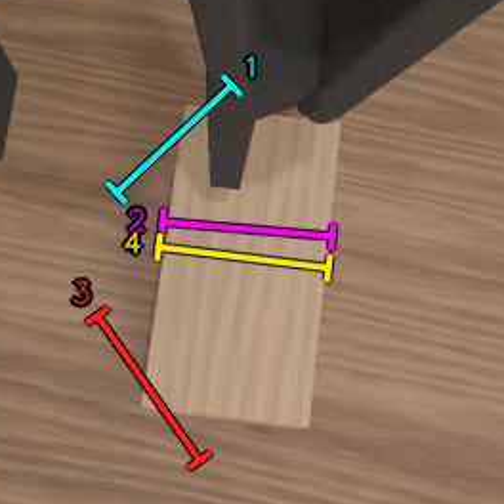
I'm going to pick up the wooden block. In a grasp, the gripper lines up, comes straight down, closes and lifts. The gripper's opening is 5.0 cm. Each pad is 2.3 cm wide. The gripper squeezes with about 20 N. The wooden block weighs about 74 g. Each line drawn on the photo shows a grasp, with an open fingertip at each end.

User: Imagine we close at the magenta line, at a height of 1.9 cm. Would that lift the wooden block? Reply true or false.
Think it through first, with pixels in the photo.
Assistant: Open fingertips: (162, 221) and (332, 236)
Way in: clear.
The fingers overlap it by 1.4 cm from their tips.
Width at the pads: 4.4 cm
Once gripped, the pads press on it head-on.
Weight: about 74 g
Center of mass: (242, 275), 1.3 cm horizontally from the middle of where it's gripped
The pads can hold that.
Answer: true
